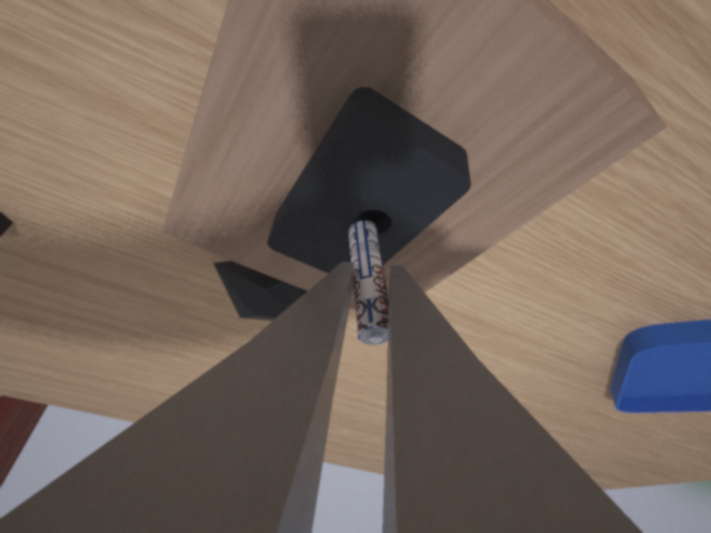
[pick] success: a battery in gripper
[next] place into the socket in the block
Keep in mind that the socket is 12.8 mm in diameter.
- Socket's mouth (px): (374, 223)
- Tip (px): (363, 231)
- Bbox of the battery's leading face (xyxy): [349, 220, 376, 240]
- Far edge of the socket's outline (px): (373, 234)
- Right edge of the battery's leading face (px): (376, 230)
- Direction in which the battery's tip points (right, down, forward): [-0.07, -0.75, 0.66]
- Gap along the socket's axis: 0.46 cm
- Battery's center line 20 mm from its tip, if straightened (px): (358, 275)
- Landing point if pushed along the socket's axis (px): (364, 221)
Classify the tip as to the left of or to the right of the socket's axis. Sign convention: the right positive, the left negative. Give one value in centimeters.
-0.39
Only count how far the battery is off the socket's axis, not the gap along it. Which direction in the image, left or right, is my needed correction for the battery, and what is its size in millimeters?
Right, 3.9 mm
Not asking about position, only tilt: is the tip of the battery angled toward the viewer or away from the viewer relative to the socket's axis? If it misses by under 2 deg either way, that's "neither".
Away
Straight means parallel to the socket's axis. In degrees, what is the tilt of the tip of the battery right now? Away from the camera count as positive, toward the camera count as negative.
+3.9°
